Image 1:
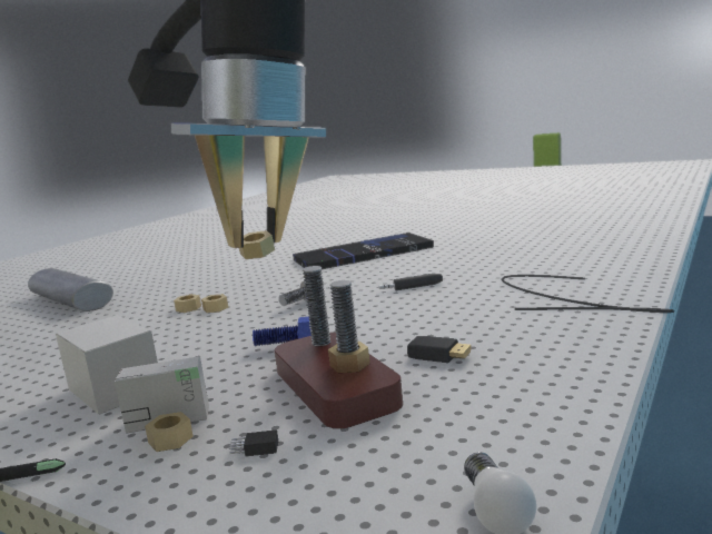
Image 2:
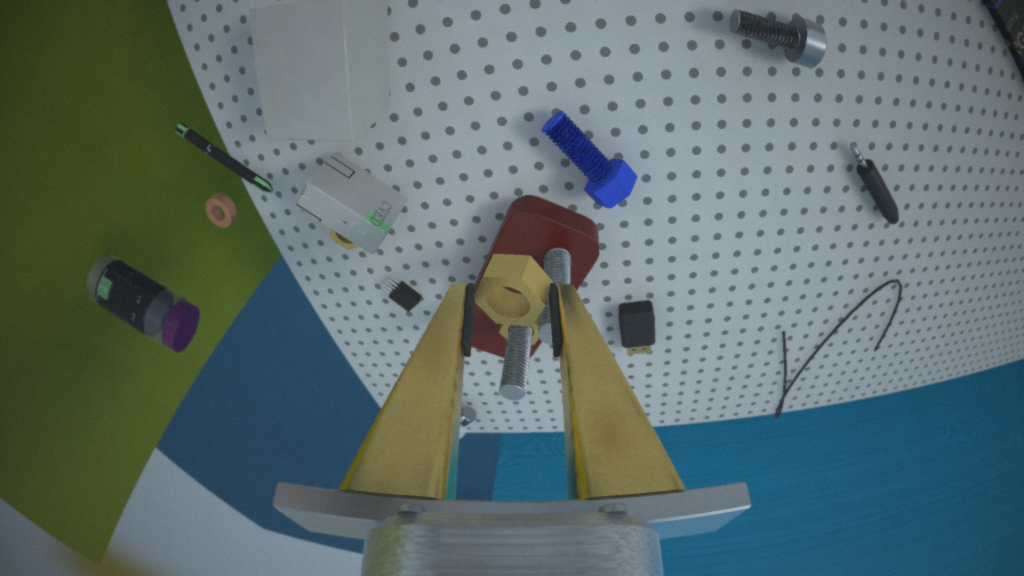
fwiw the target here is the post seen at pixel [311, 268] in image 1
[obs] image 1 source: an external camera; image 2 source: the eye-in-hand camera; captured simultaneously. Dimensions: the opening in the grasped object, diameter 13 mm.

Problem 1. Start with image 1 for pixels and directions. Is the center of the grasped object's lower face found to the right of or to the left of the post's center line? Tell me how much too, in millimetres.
Left, 30.9 mm
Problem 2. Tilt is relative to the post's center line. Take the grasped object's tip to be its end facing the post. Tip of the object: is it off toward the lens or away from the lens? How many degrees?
Away from the lens, 9°
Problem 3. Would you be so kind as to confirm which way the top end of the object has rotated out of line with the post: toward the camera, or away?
Toward
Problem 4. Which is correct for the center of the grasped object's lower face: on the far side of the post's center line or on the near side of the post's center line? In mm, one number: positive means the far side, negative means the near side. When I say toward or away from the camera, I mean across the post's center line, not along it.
19.0
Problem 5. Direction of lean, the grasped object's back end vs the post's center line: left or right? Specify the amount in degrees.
Left, 4 deg
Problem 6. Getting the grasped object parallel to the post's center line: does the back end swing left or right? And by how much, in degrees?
Right, 4 deg
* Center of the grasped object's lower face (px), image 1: [257, 252]
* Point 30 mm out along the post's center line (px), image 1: [305, 218]
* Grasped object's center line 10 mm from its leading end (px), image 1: [254, 237]
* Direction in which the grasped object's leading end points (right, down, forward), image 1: [0.15, 0.90, 0.40]
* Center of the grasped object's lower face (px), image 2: [517, 278]
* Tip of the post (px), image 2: [553, 335]
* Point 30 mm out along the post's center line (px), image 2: [548, 402]
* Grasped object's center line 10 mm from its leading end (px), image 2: [508, 302]
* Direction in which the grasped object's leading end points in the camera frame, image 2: [0.27, -0.69, 0.67]
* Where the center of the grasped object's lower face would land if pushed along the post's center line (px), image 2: [520, 259]
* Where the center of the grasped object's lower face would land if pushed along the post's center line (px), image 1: [260, 268]
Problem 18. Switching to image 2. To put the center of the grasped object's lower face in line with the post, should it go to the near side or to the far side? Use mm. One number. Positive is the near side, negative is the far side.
-33.5
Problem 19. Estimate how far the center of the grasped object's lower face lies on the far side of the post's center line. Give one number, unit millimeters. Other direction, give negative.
-33.5
